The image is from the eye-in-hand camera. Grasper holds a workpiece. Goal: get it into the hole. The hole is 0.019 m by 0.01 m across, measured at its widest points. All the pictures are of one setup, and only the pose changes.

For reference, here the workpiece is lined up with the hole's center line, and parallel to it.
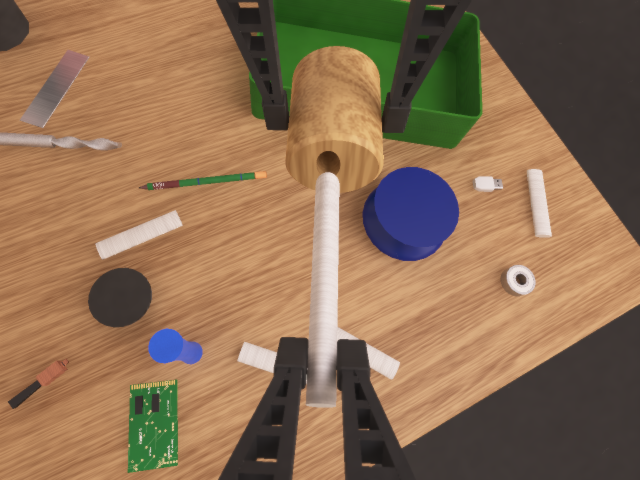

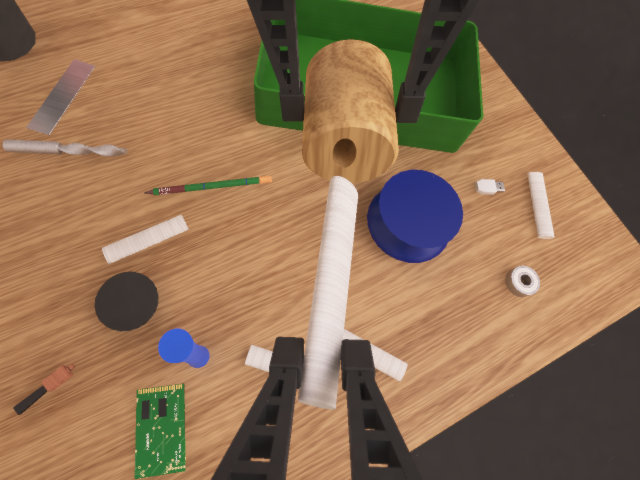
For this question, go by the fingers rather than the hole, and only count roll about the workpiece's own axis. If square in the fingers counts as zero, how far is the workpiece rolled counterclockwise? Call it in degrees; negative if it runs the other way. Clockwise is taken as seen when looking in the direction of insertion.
26
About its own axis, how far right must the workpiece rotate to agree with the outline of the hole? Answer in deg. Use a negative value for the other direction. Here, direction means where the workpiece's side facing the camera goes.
26
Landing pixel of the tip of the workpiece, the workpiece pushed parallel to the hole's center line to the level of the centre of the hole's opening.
(343, 156)

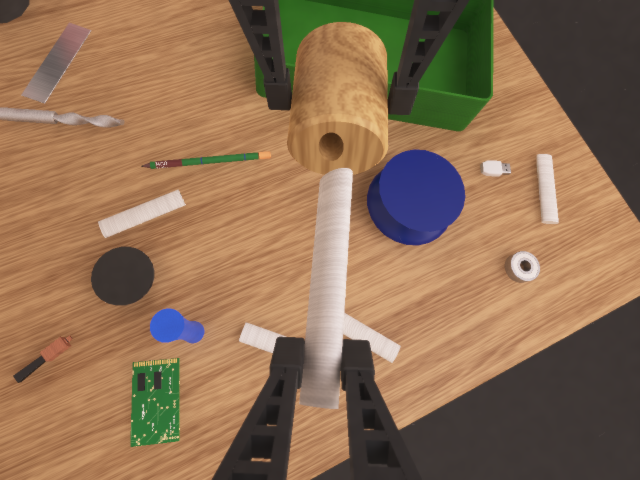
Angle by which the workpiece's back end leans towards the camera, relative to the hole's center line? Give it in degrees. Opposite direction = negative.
-3
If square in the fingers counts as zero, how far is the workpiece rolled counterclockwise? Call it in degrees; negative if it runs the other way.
-31
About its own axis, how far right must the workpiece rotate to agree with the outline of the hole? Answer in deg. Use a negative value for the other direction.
-31
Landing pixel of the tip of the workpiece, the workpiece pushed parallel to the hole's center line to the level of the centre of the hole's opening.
(337, 148)

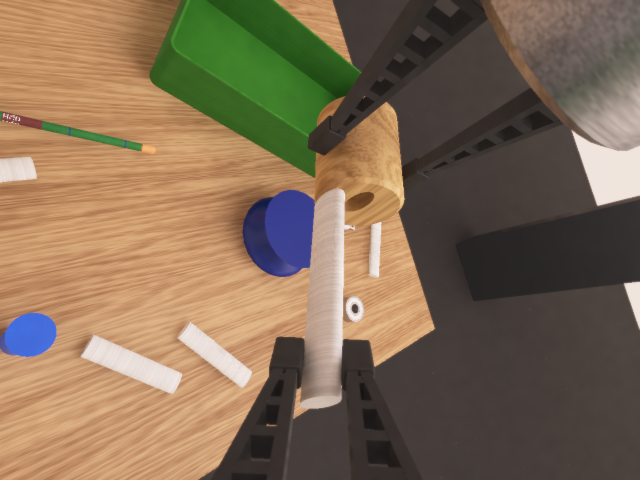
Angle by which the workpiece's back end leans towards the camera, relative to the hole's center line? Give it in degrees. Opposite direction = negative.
9
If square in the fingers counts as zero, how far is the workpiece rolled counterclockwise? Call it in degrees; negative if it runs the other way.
-32
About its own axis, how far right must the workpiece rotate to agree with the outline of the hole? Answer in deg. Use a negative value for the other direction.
2
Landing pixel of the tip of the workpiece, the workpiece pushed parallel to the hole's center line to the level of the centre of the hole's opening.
(329, 190)

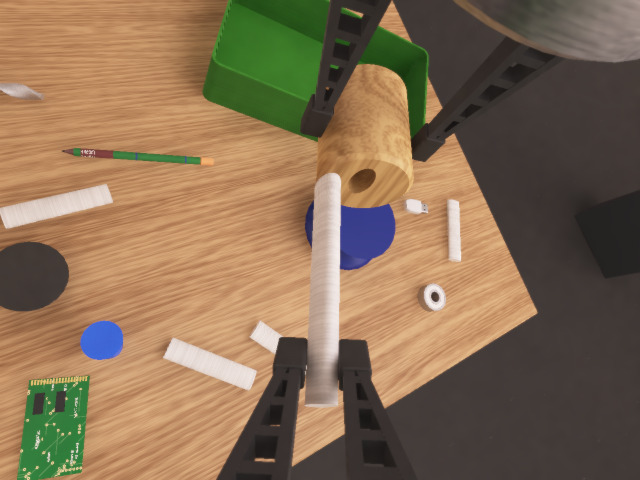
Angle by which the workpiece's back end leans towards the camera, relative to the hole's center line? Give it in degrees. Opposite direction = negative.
0
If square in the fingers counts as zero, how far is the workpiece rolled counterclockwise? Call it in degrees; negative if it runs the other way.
-15
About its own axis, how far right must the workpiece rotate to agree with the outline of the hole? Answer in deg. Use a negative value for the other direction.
3
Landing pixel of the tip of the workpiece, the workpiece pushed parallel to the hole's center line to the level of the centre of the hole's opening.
(327, 174)

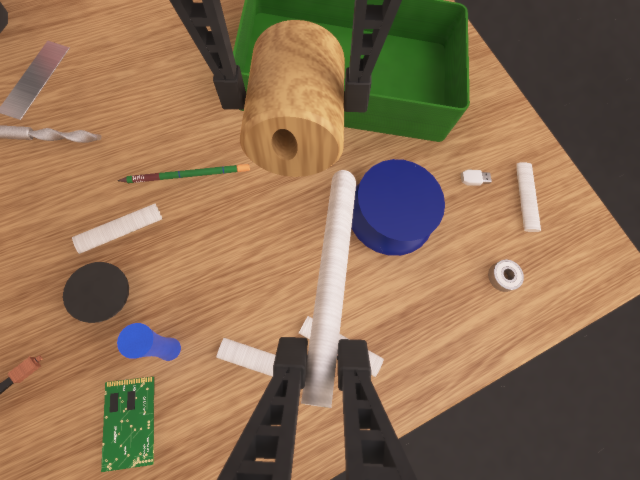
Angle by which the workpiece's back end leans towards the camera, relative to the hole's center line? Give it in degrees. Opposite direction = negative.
-3
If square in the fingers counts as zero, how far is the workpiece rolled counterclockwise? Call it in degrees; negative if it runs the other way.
4
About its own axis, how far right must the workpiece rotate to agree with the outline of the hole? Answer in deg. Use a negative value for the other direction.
3
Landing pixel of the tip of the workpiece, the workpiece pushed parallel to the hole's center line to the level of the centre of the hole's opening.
(344, 160)

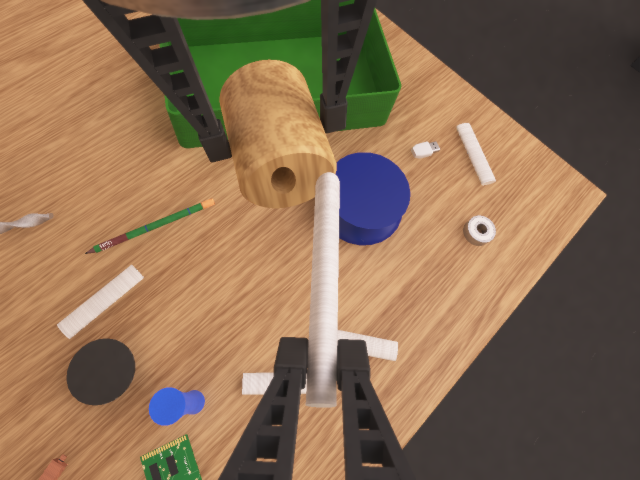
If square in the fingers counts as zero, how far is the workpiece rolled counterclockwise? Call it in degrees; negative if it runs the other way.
-4
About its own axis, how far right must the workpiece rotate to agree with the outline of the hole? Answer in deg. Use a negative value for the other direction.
-6
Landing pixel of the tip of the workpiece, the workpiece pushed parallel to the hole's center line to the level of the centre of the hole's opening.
(322, 172)

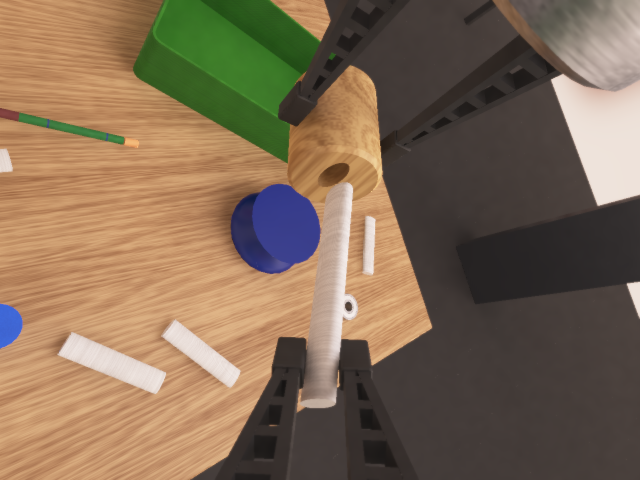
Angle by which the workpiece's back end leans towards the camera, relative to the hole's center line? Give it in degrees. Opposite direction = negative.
4
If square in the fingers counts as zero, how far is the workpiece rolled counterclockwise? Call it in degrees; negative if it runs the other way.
-21
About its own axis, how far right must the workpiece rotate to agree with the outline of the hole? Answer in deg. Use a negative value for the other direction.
12
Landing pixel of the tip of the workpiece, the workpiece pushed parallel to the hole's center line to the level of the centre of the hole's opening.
(338, 177)
